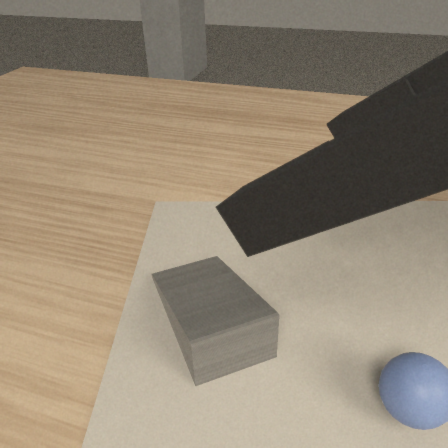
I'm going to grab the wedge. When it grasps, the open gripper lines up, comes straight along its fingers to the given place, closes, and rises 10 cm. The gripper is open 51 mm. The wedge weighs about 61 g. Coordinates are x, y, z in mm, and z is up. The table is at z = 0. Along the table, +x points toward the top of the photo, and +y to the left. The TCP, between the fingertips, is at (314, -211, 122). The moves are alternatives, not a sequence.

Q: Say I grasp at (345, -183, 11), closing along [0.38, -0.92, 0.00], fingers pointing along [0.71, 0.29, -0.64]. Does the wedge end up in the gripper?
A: Yes.

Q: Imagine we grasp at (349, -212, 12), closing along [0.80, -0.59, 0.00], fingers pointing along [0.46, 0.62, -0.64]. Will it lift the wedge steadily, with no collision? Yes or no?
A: No

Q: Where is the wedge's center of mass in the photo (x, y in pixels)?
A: (214, 314)

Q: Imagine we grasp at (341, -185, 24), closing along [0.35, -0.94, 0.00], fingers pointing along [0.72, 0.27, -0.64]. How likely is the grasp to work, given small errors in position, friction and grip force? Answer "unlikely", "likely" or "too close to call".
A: likely

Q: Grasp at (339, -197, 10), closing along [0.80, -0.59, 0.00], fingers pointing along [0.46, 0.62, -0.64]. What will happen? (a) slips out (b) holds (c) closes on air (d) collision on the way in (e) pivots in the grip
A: a

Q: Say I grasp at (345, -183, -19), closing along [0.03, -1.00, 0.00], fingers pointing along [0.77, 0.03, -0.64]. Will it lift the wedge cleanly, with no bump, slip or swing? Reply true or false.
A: false

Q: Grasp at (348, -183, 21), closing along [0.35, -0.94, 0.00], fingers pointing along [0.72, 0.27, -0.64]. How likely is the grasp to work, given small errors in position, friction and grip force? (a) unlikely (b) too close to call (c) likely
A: c

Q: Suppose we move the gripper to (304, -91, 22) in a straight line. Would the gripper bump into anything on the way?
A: No
